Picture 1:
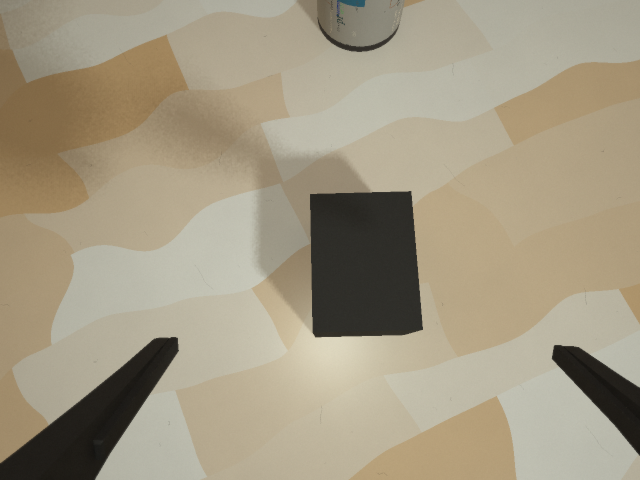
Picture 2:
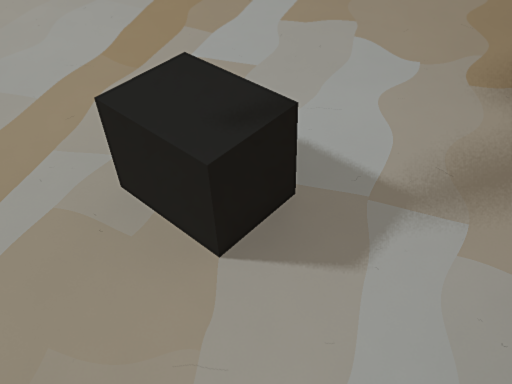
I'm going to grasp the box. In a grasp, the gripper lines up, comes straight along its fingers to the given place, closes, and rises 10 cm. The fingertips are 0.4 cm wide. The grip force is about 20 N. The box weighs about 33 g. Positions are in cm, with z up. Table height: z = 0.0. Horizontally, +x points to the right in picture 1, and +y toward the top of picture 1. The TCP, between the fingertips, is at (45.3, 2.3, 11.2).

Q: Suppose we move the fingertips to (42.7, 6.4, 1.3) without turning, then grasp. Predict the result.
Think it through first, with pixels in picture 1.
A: Open fingertips: (198, 267) and (393, 271)
Their height above the table: 1.3 cm
Way in: a finger hits the box at (409, 304).
Answer: A finger hits the box on the way in.
